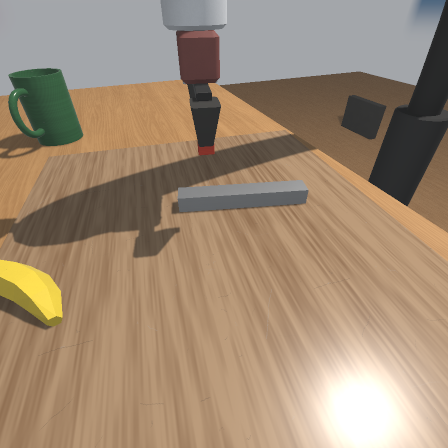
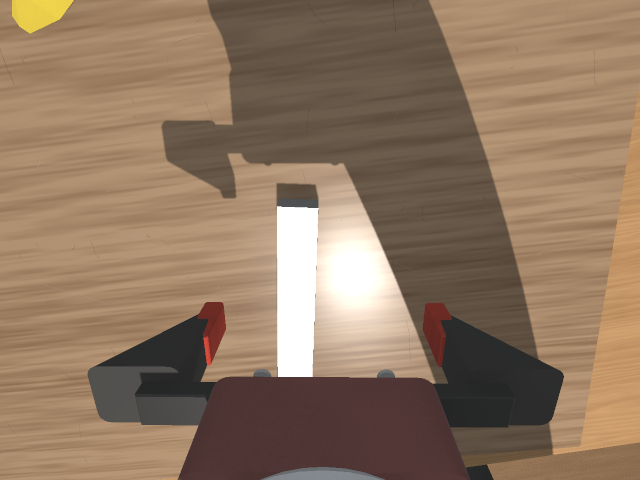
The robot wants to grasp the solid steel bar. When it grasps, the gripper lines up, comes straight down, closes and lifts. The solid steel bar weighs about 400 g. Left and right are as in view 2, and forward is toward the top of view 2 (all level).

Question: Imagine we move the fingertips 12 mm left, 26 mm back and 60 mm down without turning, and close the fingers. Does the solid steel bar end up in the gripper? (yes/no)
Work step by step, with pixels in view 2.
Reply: Open fingertips: [235, 298] and [373, 298]
Their height above the table: 13 mm
Way in: clear.
The fingers overlap it by 4 mm from their tips.
Width at the pads: 21 mm
Once gripped, the pads press on it head-on.
Weight: about 400 g
Center of mass: [296, 313], 13 mm horizontally from the middle of where it's gripped
The pads can hold that.
Answer: yes
